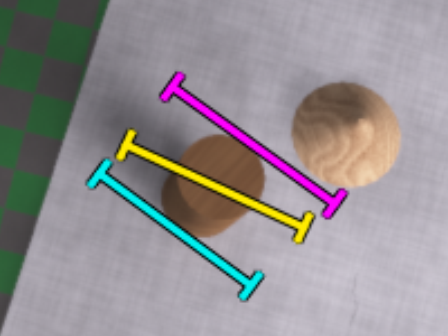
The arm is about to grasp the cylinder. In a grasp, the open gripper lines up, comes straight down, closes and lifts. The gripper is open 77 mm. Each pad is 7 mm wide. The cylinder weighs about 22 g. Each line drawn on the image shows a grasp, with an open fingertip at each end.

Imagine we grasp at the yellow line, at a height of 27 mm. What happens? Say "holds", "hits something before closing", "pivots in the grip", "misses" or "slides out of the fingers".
holds
